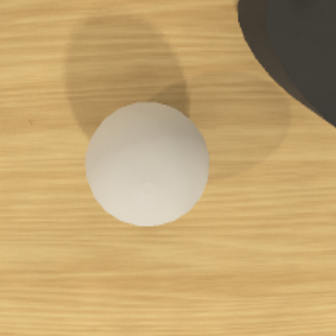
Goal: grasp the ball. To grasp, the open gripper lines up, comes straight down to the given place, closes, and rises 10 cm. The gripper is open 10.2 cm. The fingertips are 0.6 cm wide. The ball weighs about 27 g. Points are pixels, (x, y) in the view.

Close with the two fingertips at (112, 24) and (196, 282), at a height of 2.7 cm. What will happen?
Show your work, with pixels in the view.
Way in: clear.
The fingers overlap it by 1.8 cm from their tips.
Width at the pads: 4.2 cm
Once gripped, the pads press on it about 10° from head-on.
Weight: about 27 g
Center of mass: (147, 164), 0.4 cm horizontally from the middle of where it's gripped
The pads can hold that.
Answer: It's held firmly, and lifts cleanly.
